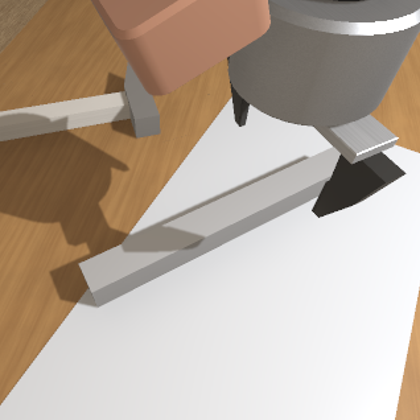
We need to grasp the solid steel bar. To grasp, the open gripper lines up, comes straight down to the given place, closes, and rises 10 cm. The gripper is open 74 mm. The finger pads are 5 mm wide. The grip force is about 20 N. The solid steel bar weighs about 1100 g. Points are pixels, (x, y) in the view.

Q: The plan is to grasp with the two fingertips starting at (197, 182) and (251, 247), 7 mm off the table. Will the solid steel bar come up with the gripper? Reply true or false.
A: true
